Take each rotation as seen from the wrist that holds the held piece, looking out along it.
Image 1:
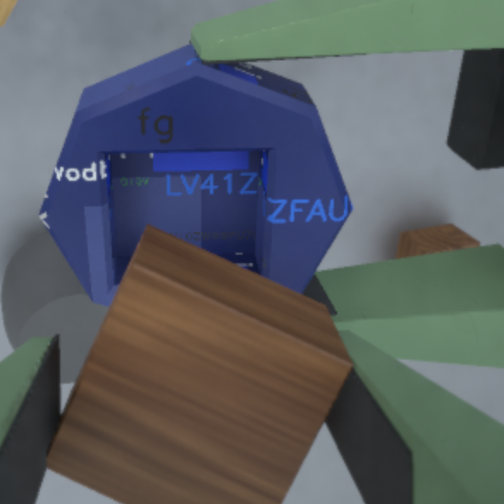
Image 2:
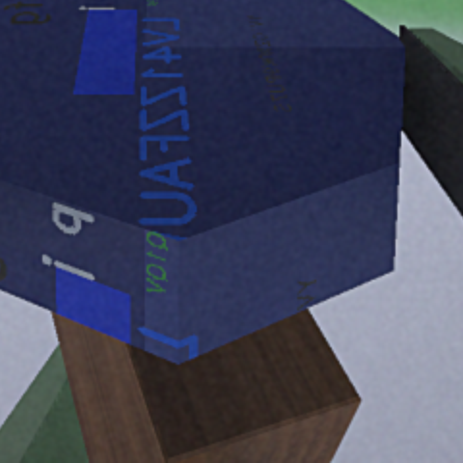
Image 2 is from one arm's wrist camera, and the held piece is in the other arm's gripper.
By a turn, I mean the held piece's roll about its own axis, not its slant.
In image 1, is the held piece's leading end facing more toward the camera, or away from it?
away
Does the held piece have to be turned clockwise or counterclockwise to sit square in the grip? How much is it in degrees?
counterclockwise, 25 degrees
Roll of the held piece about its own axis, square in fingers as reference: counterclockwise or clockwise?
clockwise
